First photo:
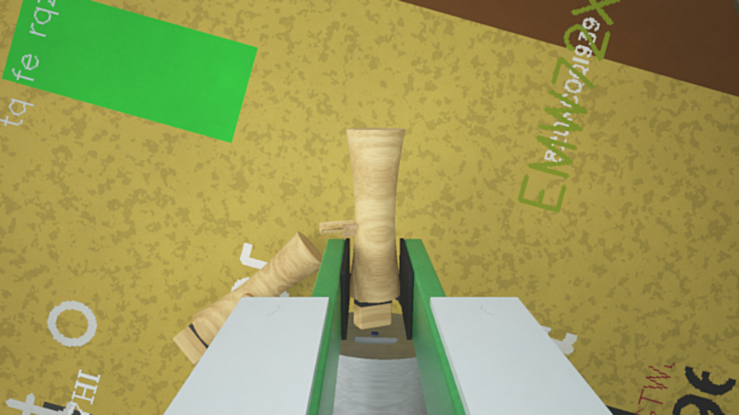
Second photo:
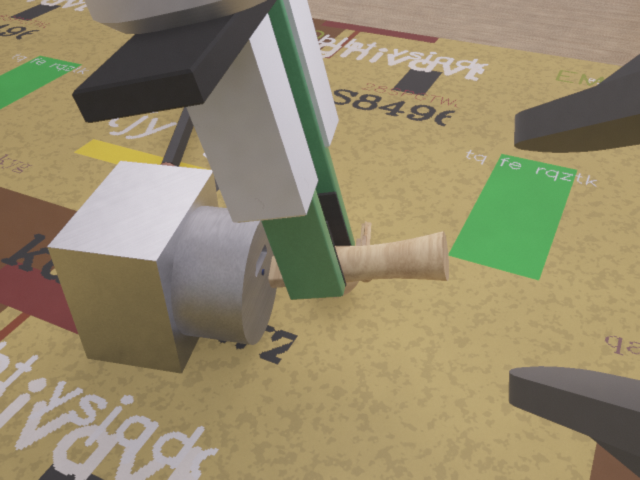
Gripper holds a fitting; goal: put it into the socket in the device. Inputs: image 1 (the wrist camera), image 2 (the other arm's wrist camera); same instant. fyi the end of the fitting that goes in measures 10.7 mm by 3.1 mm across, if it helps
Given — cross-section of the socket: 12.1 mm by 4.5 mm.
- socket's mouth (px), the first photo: (375, 340)
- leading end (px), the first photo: (374, 324)
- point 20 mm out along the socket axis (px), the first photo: (377, 263)
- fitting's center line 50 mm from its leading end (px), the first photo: (375, 135)
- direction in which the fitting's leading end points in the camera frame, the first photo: [0.00, 0.97, 0.24]
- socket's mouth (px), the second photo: (261, 259)
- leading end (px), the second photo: (271, 270)
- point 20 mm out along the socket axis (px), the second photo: (327, 267)
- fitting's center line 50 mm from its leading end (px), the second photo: (440, 256)
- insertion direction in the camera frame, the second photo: [-0.98, -0.11, 0.18]
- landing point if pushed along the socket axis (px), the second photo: (262, 269)
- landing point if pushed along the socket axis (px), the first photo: (374, 335)
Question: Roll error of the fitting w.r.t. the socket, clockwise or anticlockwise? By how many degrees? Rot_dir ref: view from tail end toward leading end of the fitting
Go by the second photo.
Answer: anticlockwise, 17°
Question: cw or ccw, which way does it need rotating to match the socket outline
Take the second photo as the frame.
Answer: cw
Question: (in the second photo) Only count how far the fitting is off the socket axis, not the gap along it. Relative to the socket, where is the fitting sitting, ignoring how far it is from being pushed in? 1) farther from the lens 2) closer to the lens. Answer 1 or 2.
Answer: 1
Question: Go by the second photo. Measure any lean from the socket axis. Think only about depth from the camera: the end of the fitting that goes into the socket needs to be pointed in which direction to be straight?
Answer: Toward the camera
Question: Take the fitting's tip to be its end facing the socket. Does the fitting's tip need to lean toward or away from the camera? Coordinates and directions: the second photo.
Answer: It needs to lean toward the camera.
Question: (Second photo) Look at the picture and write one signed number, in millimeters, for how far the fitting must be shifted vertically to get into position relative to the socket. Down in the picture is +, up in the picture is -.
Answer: -3.0 mm
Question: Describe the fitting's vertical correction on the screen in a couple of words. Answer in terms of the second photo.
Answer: Move it up
